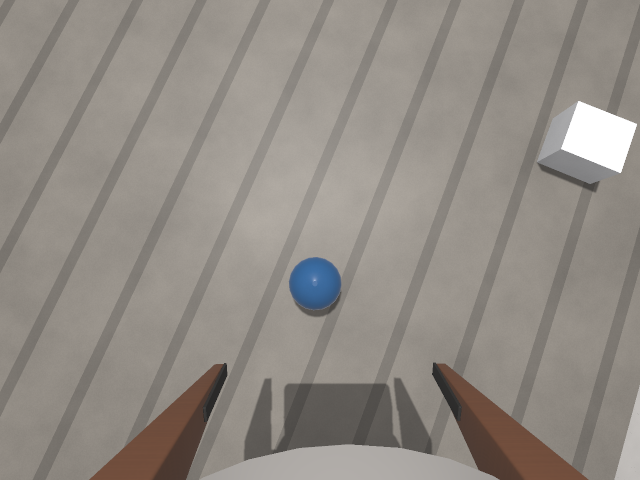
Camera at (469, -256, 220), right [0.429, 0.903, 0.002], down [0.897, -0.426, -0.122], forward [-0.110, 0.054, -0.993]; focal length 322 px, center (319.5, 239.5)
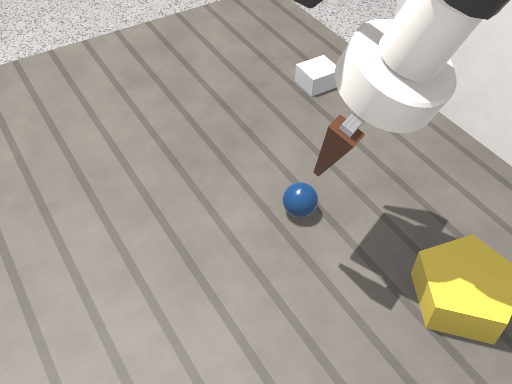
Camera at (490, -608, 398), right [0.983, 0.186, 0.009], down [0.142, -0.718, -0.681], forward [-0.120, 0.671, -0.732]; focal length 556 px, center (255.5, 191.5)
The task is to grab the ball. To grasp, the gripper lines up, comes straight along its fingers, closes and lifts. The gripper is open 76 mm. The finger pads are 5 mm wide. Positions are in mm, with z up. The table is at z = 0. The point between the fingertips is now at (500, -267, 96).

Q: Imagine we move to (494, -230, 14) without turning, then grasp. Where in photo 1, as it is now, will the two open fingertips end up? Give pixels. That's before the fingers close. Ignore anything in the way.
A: (313, 298) and (433, 298)

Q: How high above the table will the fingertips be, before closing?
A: 14 mm

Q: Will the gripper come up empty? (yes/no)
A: yes

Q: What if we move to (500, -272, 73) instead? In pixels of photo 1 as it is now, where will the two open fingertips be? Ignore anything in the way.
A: (230, 360) and (403, 360)

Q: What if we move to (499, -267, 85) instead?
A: (233, 358) and (421, 357)
